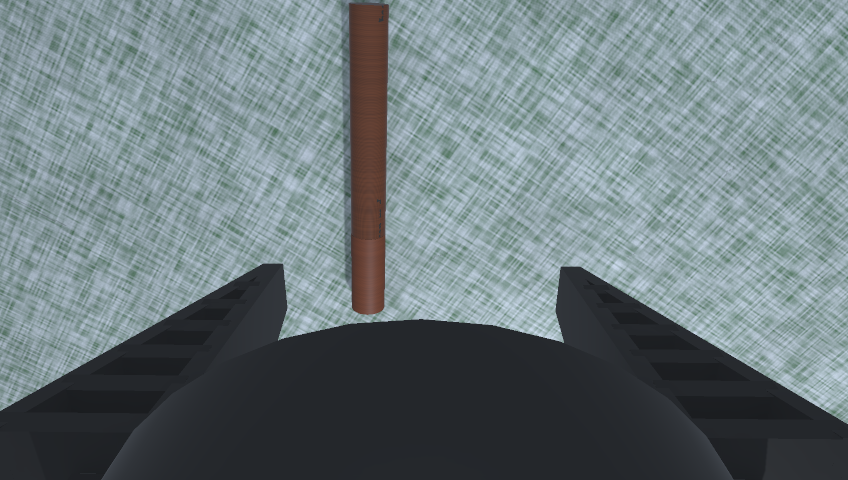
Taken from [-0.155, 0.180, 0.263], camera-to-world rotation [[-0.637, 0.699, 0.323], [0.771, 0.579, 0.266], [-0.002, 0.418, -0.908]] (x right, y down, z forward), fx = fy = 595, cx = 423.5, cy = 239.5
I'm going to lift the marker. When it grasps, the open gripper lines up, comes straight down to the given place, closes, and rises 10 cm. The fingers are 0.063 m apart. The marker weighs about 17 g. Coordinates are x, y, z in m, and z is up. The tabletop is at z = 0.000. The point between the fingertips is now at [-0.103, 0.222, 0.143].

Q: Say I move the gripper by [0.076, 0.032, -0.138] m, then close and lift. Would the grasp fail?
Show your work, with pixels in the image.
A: Open fingertips: [312, 290] and [439, 291]
Their height above the table: 0.005 m
Way in: clear.
The fingers overlap it by 0.012 m from their tips.
Width at the pads: 0.015 m
Once gripped, the pads press on it head-on.
Weight: about 17 g
Center of mass: [368, 172], 0.063 m horizontally from the middle of where it's gripped
The pads can hold that.
Answer: No.
